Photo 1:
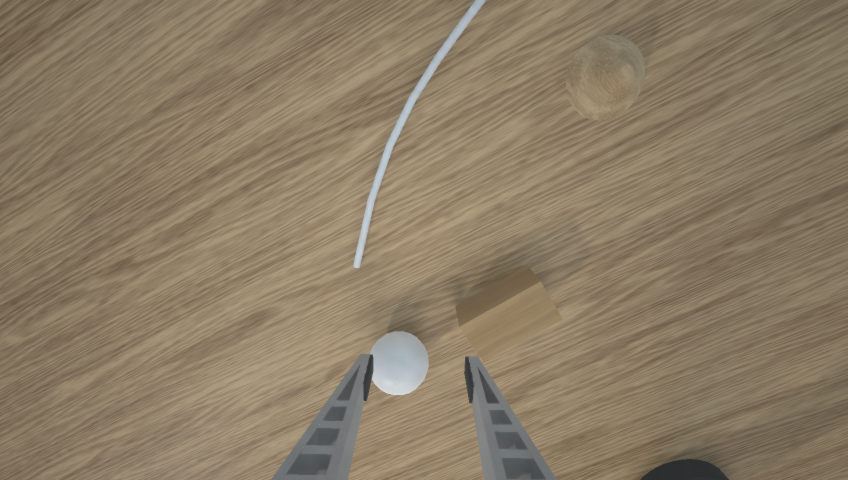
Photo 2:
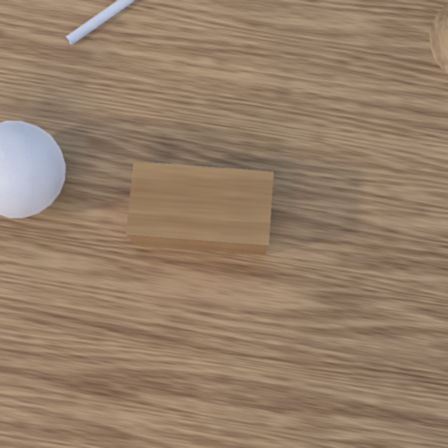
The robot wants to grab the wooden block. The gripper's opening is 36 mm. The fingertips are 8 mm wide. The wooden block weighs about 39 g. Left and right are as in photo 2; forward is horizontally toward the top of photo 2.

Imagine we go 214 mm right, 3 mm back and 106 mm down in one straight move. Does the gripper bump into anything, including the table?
No
